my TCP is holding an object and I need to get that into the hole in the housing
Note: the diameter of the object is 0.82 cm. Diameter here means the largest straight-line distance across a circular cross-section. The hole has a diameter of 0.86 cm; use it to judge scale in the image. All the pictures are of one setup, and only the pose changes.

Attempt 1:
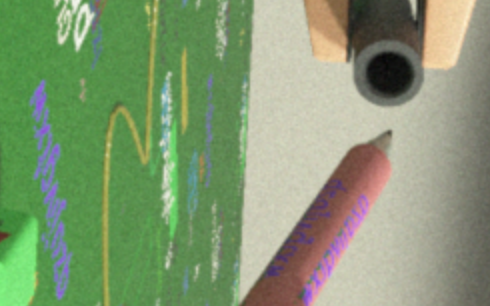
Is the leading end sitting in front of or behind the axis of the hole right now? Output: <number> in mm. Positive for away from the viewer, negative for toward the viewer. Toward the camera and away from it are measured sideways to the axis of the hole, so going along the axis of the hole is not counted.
4.8

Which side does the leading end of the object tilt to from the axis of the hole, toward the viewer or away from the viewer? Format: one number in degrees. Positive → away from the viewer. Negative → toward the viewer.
-2

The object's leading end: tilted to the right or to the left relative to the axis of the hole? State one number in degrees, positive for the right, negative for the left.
19

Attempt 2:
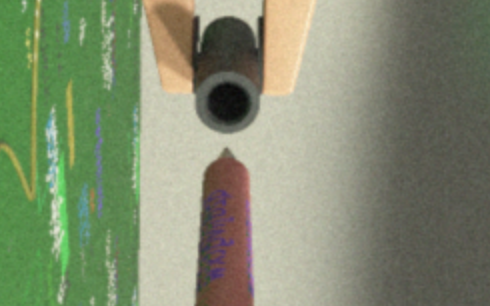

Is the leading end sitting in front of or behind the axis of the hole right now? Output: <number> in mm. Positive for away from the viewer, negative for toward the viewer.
0.0

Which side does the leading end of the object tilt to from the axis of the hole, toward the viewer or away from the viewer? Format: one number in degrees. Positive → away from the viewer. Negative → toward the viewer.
0

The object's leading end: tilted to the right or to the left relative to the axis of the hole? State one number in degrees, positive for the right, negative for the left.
0

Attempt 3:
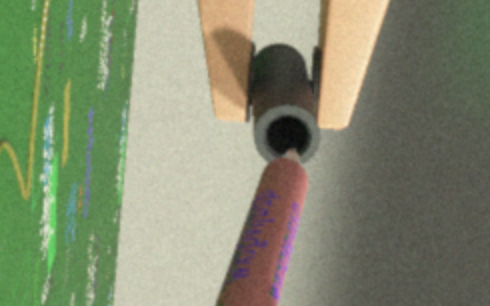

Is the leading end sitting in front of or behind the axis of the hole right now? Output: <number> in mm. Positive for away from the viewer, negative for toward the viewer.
-5.1

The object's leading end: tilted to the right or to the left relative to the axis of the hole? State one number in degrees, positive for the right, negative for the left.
10

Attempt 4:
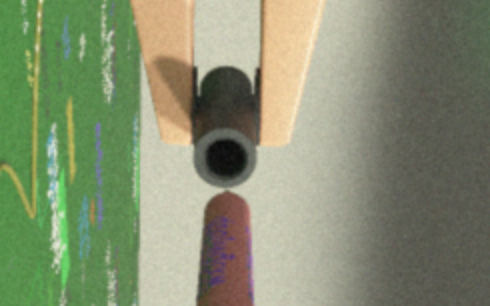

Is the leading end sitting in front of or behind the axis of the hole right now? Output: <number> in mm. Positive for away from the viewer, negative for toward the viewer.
-5.2

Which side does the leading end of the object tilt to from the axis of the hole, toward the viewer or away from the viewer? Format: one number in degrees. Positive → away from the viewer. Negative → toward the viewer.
8

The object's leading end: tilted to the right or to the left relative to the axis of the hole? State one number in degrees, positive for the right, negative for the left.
0
